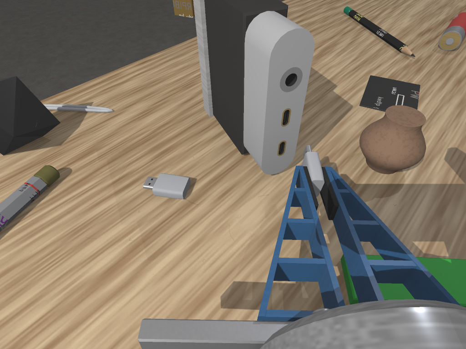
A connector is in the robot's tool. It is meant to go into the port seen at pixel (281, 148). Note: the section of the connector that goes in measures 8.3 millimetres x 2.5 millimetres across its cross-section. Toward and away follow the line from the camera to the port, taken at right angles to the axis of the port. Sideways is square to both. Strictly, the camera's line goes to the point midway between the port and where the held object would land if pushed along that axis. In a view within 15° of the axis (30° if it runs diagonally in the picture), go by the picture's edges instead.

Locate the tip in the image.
(306, 150)
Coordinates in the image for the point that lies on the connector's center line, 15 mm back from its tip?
(311, 173)
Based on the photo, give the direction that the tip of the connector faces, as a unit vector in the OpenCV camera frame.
[0.01, -0.77, 0.64]
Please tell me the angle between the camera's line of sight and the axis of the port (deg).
52
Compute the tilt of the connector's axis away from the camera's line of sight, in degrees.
47
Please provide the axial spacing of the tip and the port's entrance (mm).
12
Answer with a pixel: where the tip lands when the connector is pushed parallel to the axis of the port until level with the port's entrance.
(294, 137)
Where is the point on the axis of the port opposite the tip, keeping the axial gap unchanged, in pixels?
(293, 162)
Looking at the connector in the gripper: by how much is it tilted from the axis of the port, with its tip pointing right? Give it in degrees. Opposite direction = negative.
23
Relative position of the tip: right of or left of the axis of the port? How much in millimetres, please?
9 mm right
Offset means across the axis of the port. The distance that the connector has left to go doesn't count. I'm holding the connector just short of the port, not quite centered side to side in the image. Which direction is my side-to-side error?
Rightward.
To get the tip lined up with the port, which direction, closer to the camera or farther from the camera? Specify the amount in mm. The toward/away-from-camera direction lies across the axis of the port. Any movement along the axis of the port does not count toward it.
0 mm
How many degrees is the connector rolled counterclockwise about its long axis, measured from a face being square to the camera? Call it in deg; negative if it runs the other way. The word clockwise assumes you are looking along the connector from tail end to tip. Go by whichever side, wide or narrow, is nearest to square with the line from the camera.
-21
